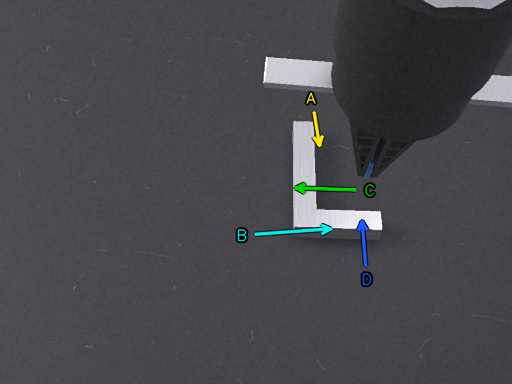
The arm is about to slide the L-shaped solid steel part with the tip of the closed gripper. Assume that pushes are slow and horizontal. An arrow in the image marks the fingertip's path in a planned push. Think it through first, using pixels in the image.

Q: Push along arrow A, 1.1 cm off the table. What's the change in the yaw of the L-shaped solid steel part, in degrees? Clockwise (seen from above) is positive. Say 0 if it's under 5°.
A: Center of mass: [317, 191]
Path: [314, 112] to [319, 145]
Looking along the push, its line passes 0.8 cm left of the center of mass.
The fingertip meets that side 38° from head-on, so it slides along it, and the force ends up near the center of mass.
Answer: 0
